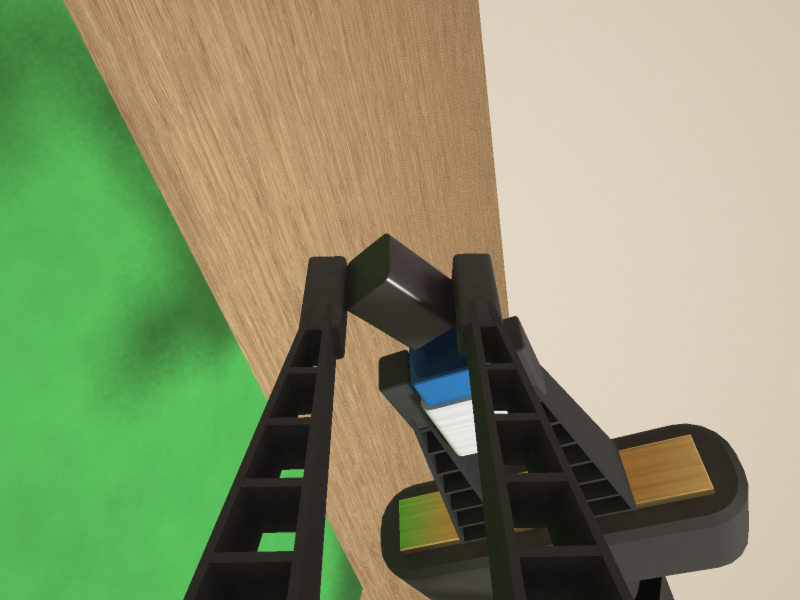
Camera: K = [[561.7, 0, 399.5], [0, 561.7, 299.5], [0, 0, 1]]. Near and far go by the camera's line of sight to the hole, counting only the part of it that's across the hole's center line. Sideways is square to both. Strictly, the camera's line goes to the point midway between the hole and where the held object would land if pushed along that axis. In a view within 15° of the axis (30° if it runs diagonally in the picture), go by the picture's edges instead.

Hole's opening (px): (443, 345)
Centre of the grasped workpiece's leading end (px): (432, 314)
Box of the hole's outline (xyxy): [411, 312, 478, 380]
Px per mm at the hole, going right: 3.4
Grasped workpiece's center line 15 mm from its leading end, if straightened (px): (412, 280)
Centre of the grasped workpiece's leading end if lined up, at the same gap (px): (429, 321)
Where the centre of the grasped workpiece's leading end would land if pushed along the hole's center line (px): (446, 338)
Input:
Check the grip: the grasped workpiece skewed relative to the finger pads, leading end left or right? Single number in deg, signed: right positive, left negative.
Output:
45
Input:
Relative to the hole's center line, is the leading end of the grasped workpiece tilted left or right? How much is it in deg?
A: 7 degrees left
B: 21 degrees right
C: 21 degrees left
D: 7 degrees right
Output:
B
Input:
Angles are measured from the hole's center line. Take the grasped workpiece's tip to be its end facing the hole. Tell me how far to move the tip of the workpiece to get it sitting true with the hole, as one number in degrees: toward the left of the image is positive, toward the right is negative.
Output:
21°
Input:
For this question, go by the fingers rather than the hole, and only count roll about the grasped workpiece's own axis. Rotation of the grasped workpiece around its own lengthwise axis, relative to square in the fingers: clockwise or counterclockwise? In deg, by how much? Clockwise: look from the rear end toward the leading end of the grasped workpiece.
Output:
1 degree counterclockwise
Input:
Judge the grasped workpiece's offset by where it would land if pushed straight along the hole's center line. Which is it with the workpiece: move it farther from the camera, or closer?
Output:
Move it closer to the camera, 1.8 mm.
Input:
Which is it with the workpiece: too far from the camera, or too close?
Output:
Too far from the camera, 1.8 mm.
